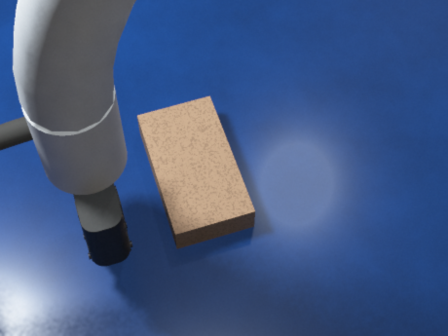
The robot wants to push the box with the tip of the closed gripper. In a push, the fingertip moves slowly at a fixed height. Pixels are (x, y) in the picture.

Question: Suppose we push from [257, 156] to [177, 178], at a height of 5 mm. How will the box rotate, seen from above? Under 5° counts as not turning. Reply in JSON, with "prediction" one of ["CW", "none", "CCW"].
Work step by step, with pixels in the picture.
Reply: In the picture, it goes mostly left.
The center of mass is at [194, 169]. Projected to the push's height, it's at [194, 174].
The push's line passes through the center of mass.
Pushing left, through the center of mass, slides it with almost no turn.
Answer: {"prediction": "none"}
